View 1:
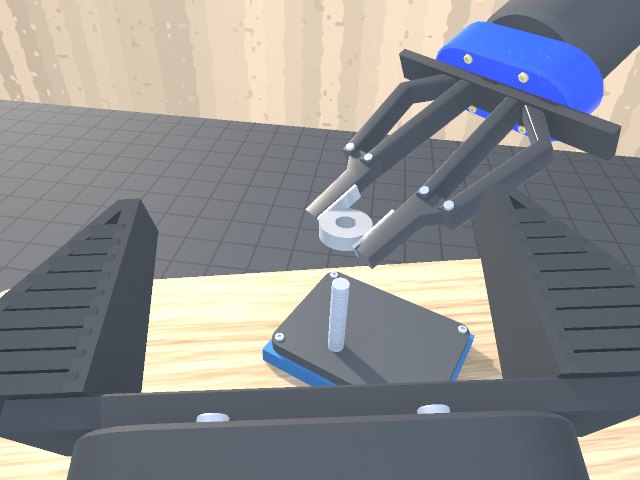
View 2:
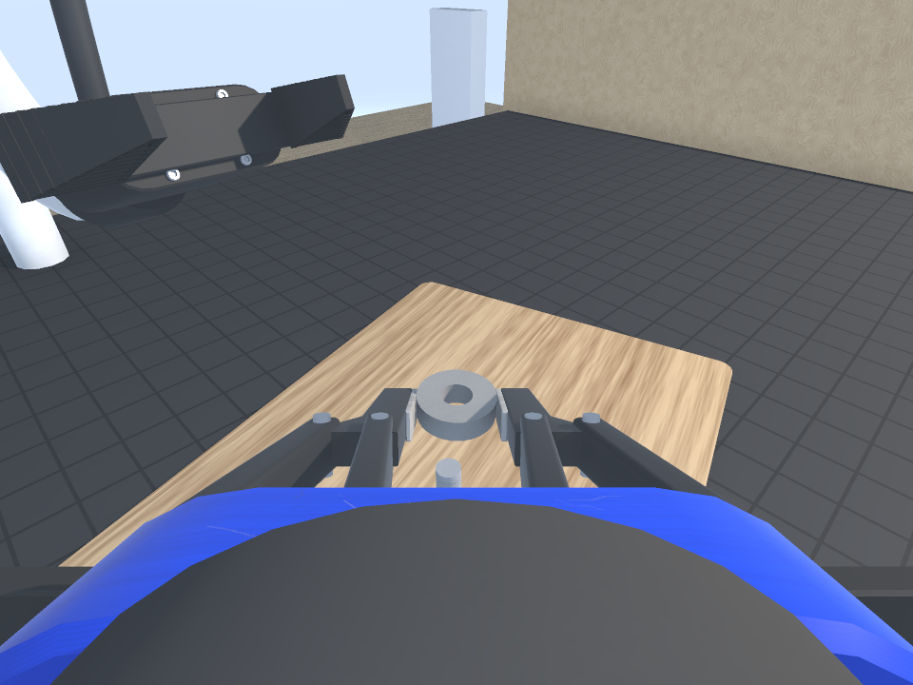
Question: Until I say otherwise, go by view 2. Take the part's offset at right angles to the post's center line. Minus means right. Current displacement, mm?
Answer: -2.8 mm
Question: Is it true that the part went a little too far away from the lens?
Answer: No
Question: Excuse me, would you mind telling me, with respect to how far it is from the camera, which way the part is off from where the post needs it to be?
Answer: Too near the camera
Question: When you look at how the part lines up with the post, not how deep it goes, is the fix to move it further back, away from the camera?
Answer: Yes
